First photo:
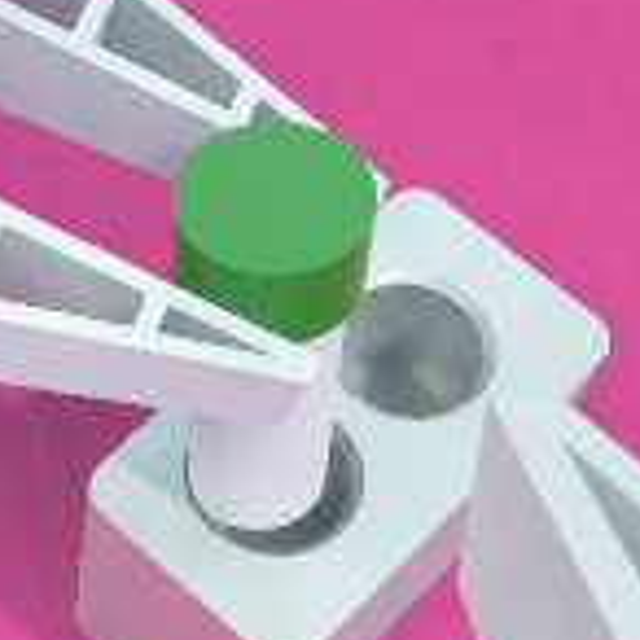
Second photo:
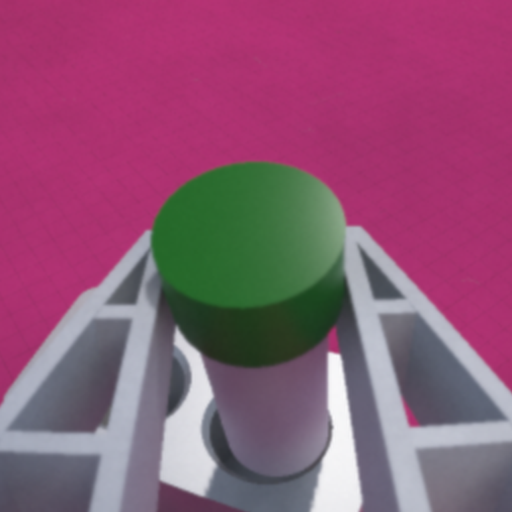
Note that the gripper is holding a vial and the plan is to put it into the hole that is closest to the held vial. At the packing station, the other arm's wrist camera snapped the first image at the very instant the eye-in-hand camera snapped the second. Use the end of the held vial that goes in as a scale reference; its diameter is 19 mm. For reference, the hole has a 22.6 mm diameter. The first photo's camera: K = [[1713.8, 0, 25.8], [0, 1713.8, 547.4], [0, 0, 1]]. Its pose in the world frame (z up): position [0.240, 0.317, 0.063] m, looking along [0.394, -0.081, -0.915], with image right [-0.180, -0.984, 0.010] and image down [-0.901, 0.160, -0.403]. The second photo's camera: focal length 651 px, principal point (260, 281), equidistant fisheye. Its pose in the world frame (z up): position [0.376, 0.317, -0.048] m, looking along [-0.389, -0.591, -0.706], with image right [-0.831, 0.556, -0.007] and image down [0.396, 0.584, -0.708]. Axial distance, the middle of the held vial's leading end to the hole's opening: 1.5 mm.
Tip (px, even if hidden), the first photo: (256, 475)
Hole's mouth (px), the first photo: (274, 473)
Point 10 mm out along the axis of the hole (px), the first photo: (284, 441)
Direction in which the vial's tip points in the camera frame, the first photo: [0.08, 0.51, 0.86]
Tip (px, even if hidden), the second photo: (277, 431)
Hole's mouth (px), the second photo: (267, 426)
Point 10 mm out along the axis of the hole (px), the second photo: (267, 396)
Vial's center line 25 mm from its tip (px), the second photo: (267, 365)
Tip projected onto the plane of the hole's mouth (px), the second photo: (277, 435)
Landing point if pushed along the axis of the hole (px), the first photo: (254, 479)
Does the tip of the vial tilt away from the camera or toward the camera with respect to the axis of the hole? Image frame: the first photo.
Toward
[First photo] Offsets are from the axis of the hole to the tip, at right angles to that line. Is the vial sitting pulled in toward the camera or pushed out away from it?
Pulled in toward the camera, 1.8 mm.
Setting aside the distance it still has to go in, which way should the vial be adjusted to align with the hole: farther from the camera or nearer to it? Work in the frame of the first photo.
Farther
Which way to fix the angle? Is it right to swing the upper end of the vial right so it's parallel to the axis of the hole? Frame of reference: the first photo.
Yes
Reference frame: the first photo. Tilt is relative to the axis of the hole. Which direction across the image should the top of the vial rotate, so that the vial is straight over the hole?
Right
